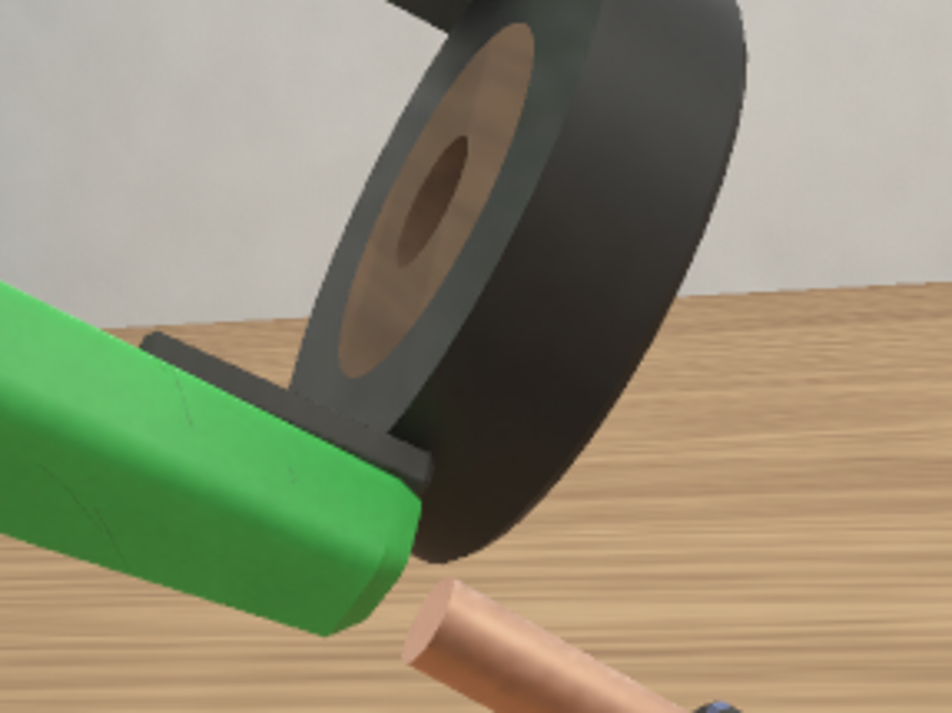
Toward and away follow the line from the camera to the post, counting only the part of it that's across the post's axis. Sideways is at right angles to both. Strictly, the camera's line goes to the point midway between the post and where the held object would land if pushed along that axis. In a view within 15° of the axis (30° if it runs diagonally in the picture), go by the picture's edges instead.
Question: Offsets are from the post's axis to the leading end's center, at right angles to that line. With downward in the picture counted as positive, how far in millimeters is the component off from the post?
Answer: -23 mm
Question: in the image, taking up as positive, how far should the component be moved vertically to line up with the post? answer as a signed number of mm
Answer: -23 mm
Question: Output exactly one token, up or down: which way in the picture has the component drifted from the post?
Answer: up
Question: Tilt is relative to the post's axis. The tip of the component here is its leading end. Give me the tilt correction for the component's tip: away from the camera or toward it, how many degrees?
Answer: Toward the camera, 3°
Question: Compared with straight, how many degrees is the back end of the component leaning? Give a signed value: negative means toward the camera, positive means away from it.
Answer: -3°
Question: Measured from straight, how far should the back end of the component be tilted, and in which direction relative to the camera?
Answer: 3°, away from the camera
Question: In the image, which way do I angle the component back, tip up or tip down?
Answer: Tip down
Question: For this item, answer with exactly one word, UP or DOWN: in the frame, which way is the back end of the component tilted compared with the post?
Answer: DOWN
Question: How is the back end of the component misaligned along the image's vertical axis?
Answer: Tilted down
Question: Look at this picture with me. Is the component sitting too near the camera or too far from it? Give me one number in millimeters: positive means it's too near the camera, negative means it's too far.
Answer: +2 mm
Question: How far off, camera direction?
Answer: 2 mm too close to the camera.
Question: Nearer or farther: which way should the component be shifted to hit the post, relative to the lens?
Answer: Farther
